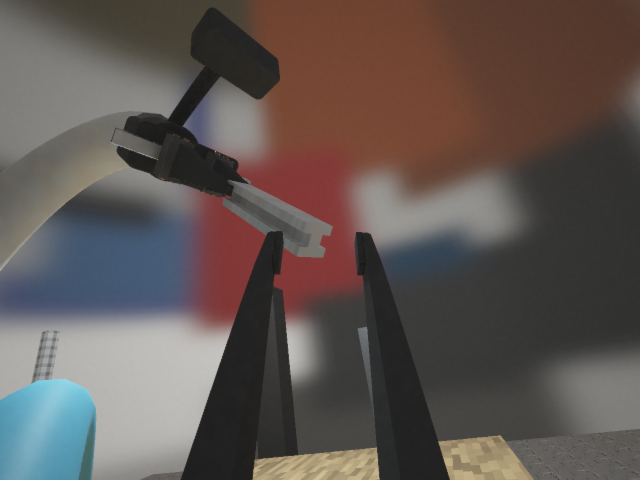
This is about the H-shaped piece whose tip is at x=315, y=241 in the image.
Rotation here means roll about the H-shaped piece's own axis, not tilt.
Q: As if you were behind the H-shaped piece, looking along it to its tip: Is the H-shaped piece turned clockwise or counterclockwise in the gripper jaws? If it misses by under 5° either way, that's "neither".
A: clockwise

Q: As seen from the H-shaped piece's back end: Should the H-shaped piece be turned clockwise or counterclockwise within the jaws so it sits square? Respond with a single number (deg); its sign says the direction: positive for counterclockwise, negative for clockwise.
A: +8.2

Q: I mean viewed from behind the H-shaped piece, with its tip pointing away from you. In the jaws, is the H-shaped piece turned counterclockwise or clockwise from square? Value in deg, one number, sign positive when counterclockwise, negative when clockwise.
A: -8.2

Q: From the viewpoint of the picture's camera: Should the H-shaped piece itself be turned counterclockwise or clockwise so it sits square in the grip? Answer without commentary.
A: clockwise
